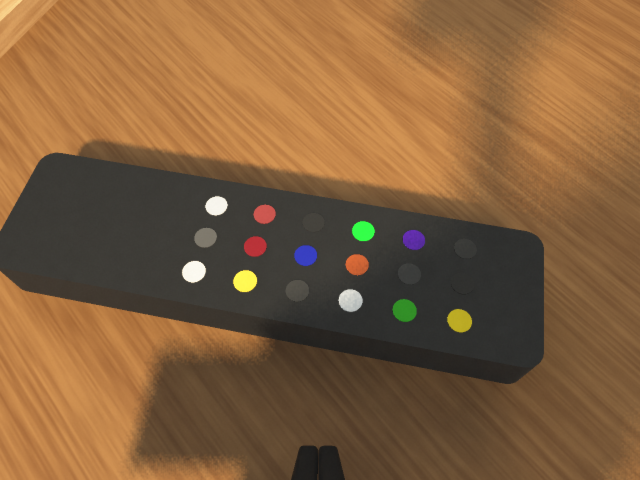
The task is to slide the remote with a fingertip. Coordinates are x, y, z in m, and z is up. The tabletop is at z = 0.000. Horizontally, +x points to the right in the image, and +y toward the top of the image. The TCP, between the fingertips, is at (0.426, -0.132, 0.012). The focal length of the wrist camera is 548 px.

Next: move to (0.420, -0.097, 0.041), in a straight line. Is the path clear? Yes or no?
Yes

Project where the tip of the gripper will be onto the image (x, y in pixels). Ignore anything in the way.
(294, 301)

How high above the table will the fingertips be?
0.041 m
